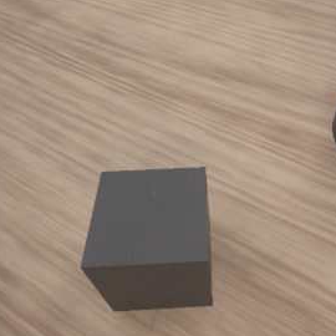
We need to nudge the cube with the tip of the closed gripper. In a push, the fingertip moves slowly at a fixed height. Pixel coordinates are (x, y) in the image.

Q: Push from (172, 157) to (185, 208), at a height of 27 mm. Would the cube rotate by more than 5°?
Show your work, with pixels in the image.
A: In the image, it goes mostly down.
The center of mass is at (158, 240).
The push's line passes right of the center of mass.
Pushing down, right of the center of mass, turns it clockwise.
Answer: Yes
